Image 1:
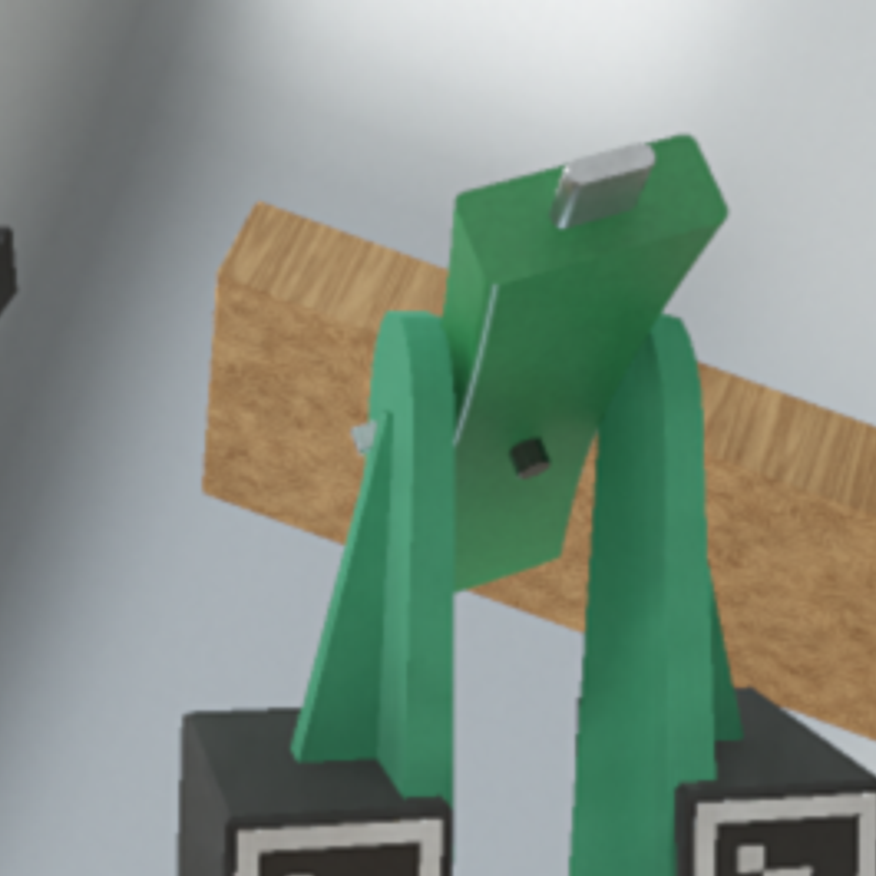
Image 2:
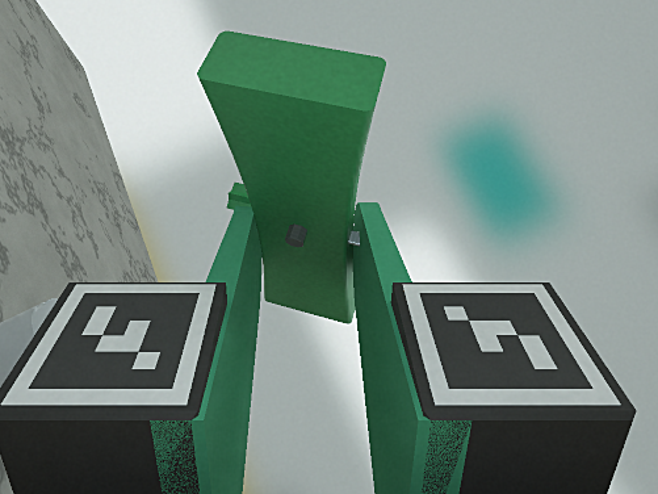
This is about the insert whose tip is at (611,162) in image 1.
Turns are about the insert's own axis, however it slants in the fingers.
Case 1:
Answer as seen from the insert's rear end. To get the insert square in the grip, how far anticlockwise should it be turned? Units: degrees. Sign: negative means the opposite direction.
16
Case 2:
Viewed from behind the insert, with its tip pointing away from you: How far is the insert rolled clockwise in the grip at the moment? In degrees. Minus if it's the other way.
16
